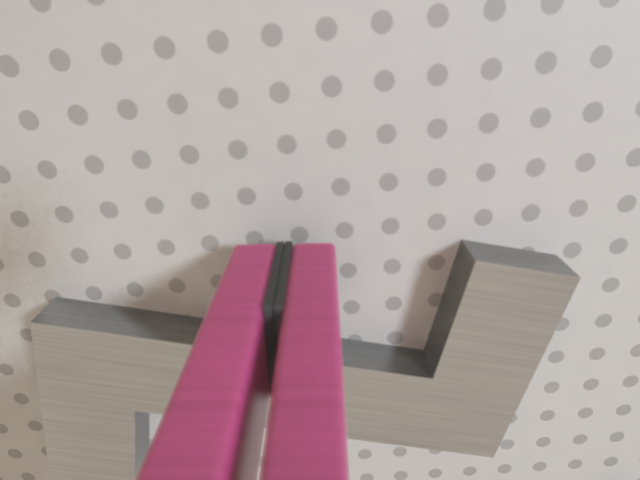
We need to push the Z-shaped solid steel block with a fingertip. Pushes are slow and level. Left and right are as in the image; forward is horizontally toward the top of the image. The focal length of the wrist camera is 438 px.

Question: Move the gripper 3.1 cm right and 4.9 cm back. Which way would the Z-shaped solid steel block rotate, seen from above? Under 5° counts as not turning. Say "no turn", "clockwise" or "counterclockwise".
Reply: clockwise

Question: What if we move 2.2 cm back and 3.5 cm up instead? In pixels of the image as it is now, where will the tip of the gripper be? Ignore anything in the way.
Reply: (277, 467)

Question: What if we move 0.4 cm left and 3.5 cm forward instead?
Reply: (263, 135)
